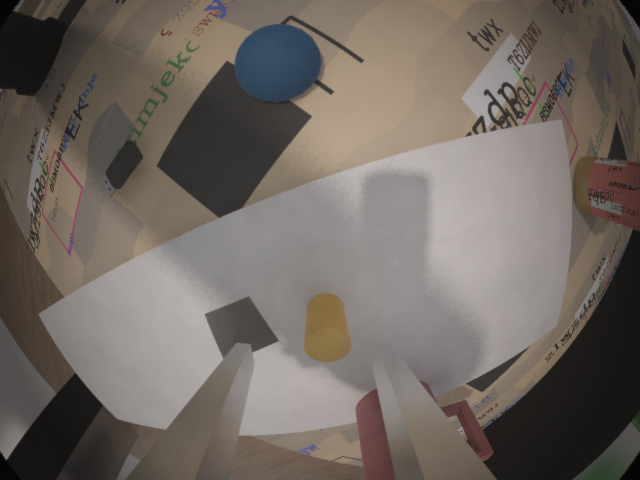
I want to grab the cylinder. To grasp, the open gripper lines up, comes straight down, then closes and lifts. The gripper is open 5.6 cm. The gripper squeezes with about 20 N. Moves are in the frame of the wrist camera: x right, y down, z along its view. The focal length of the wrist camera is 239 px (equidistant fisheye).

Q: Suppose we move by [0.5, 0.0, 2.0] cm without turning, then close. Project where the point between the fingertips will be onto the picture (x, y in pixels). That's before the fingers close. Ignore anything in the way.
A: [323, 337]

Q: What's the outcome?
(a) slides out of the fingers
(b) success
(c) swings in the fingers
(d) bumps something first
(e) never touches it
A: b
